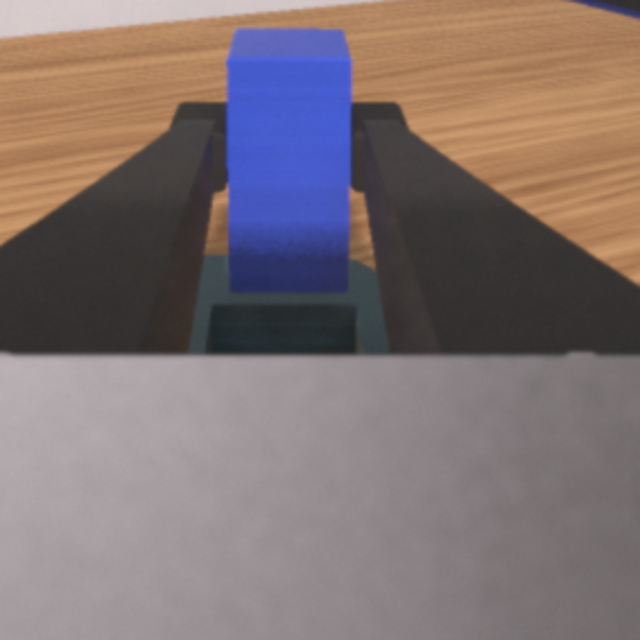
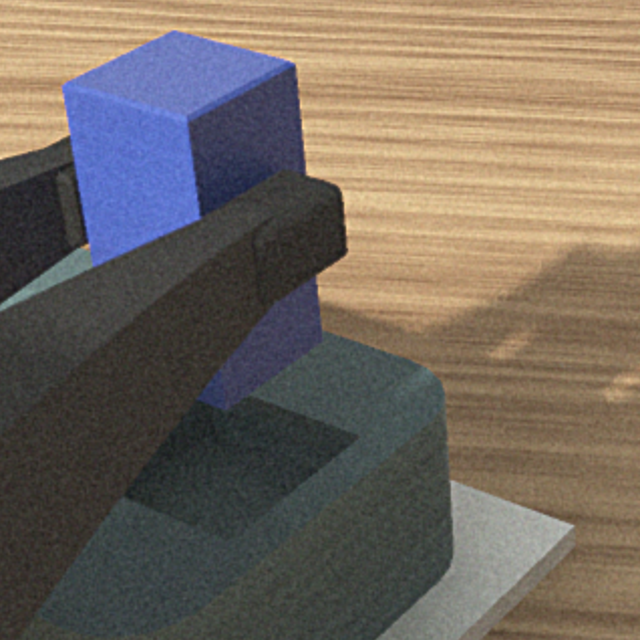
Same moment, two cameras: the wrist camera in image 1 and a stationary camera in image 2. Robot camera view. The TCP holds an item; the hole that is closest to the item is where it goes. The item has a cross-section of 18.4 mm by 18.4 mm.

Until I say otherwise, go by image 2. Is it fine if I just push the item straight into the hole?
Yes. It's lined up and straight, so slide it straight in.
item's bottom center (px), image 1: (288, 264)
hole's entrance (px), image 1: (283, 348)
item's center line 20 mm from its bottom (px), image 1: (289, 148)
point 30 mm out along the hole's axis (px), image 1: (283, 177)
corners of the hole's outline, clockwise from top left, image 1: (212, 304), (356, 304), (369, 400), (196, 400)
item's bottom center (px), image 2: (218, 357)
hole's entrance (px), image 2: (218, 455)
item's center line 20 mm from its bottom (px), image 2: (198, 212)
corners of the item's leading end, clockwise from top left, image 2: (117, 369), (211, 308), (317, 345), (225, 410)
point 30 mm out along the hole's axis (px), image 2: (188, 247)
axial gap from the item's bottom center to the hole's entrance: 14.2 mm
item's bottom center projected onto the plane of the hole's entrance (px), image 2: (231, 451)
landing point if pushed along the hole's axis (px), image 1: (288, 342)
